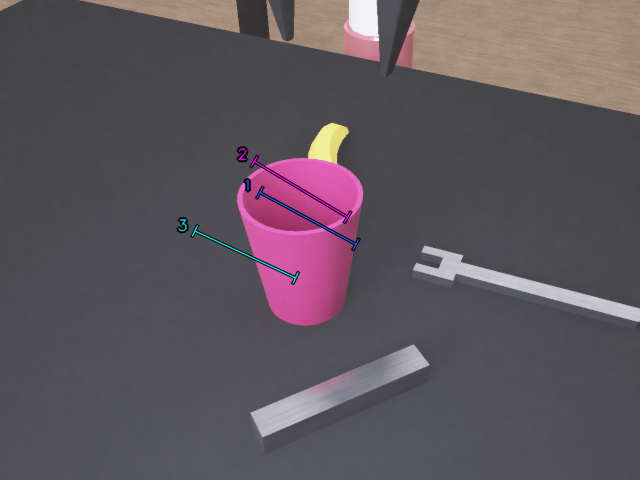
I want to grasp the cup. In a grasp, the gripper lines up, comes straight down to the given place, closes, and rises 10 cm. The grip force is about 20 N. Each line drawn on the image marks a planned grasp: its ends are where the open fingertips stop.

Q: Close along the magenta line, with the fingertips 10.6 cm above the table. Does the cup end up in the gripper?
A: No.
